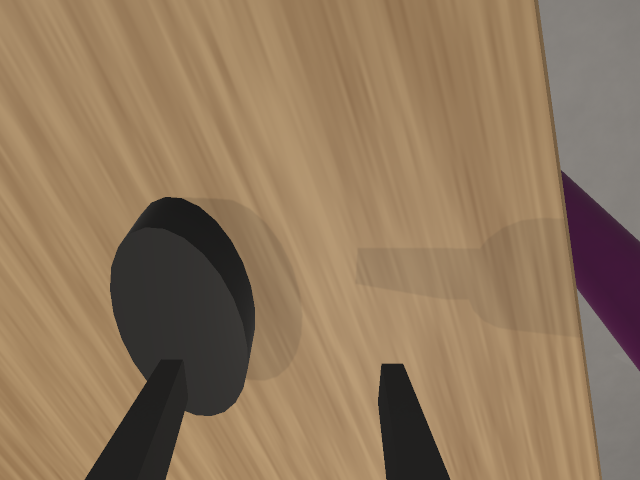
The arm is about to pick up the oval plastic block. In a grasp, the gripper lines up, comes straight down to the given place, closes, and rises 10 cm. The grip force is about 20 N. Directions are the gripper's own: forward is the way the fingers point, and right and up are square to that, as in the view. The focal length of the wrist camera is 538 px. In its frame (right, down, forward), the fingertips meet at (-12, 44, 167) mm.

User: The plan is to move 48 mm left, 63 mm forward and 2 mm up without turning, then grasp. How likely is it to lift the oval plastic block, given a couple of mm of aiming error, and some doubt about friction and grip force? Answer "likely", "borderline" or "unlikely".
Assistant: likely

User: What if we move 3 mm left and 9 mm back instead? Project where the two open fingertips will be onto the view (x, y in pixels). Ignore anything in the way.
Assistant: (169, 400) and (372, 404)

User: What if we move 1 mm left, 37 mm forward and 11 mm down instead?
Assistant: (208, 331) and (366, 334)
